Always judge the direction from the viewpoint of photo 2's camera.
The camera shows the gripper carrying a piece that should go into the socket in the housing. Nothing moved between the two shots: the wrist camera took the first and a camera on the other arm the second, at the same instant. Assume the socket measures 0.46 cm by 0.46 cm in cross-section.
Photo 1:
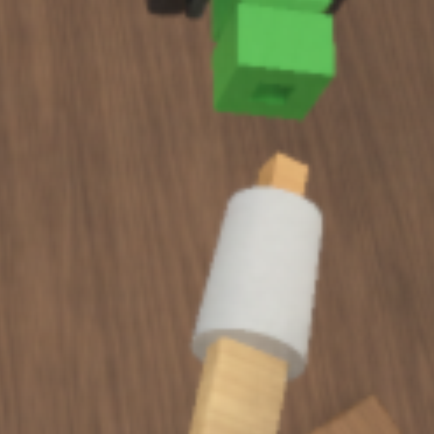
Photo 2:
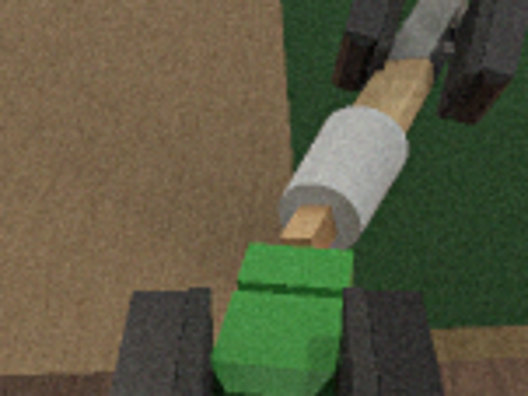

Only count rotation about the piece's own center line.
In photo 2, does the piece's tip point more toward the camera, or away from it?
Toward
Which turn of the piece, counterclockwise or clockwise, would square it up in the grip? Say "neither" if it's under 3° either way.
Clockwise
